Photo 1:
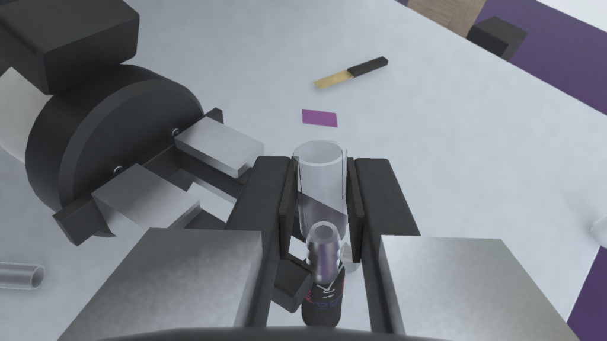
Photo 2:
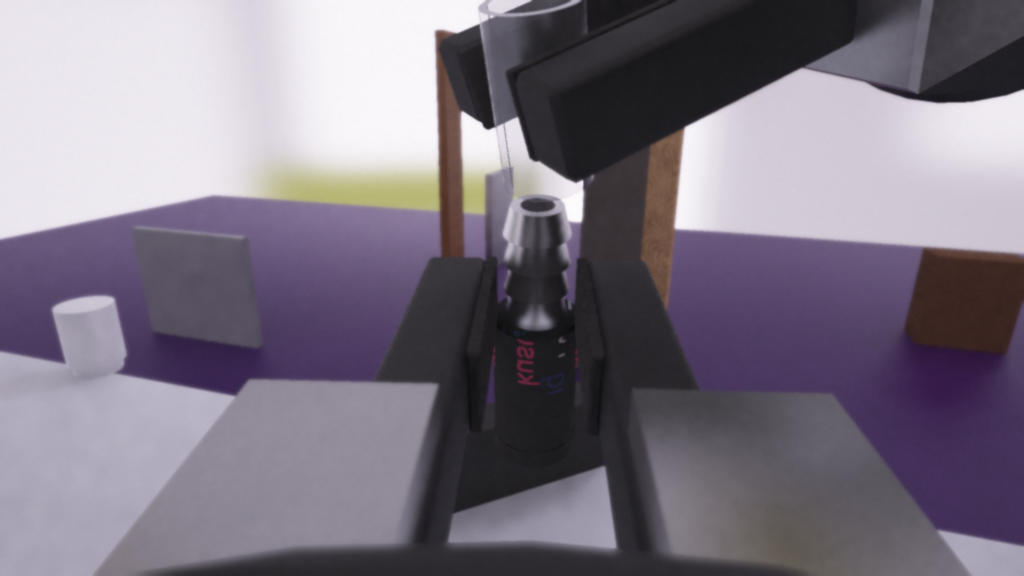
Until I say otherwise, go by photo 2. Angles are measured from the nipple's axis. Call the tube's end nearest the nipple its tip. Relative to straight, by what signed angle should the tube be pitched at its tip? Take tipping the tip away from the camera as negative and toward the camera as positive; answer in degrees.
+8°
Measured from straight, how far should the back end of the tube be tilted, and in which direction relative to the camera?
8°, away from the camera
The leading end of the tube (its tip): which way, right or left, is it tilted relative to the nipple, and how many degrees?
Right, 6°
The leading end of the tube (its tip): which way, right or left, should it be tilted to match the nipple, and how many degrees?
Left, 6°
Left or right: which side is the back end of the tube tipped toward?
Left
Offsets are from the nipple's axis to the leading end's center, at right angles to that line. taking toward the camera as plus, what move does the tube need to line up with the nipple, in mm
+1.0 mm
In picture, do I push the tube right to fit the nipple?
No
